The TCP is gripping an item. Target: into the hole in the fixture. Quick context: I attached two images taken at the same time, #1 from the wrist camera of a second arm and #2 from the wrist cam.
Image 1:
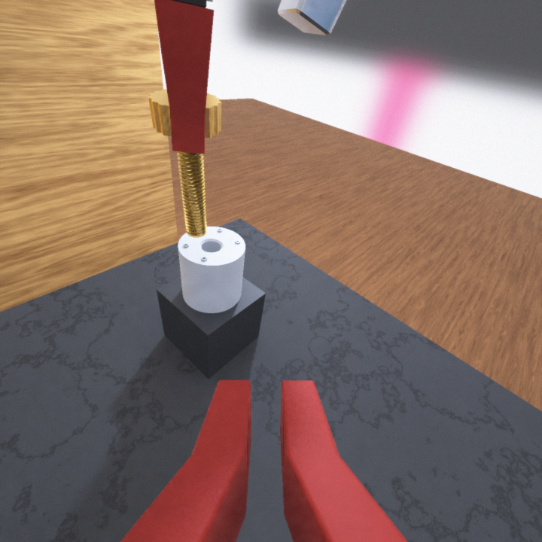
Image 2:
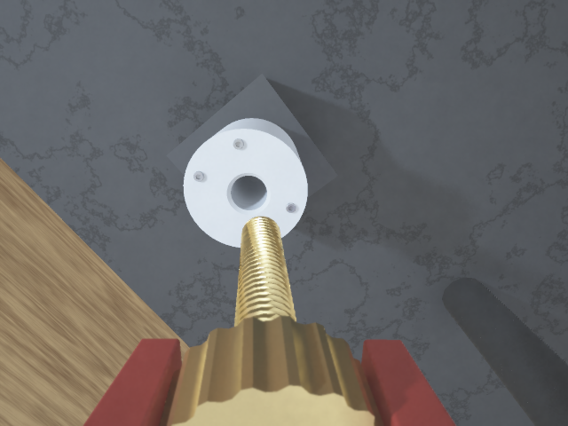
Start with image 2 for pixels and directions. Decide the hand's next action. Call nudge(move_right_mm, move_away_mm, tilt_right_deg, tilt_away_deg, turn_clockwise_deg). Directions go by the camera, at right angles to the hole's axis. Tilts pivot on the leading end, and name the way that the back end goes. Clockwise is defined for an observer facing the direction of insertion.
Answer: nudge(-9.7, -12.5, -4, -1, 0)
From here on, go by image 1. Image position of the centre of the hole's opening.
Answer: (211, 245)
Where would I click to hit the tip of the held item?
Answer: (196, 231)
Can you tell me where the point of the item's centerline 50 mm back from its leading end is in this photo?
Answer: (192, 183)
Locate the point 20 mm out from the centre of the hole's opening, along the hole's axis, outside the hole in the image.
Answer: (211, 228)
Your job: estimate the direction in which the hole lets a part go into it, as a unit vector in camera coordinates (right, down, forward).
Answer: [-0.13, 0.76, 0.64]
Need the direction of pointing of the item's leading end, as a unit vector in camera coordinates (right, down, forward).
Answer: [-0.11, 0.71, 0.69]
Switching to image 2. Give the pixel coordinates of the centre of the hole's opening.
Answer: (248, 194)
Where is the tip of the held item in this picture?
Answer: (261, 233)
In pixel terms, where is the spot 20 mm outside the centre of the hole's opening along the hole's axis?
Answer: (245, 206)
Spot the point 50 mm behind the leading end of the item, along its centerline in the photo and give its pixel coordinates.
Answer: (263, 290)
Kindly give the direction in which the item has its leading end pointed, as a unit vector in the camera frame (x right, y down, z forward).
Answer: [-0.07, -0.36, 0.93]
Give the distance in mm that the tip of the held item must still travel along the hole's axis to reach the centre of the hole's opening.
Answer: 22 mm
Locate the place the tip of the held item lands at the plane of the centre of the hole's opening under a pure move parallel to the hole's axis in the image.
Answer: (262, 217)
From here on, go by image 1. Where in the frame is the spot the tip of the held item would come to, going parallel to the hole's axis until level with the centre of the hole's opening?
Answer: (197, 249)
